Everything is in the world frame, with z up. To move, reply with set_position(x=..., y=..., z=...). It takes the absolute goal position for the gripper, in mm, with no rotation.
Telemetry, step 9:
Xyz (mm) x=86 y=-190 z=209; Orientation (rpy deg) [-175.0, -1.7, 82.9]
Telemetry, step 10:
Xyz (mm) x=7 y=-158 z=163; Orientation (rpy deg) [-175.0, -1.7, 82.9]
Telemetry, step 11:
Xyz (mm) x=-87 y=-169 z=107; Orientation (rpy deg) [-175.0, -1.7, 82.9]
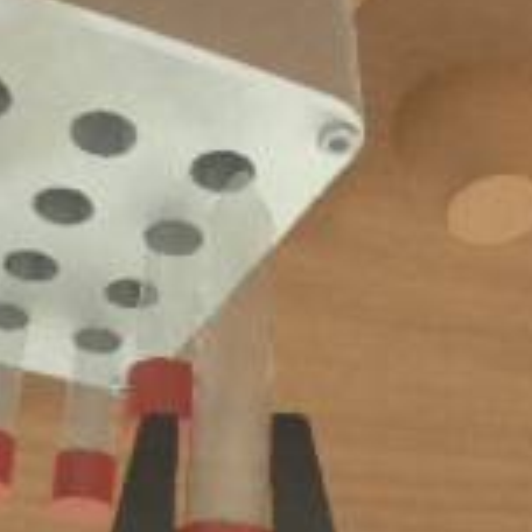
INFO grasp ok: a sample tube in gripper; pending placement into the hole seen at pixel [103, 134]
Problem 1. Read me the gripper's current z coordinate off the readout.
107 mm

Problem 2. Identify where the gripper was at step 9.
x=86 y=-190 z=209

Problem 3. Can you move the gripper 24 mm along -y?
set_position(x=-87, y=-193, z=107)
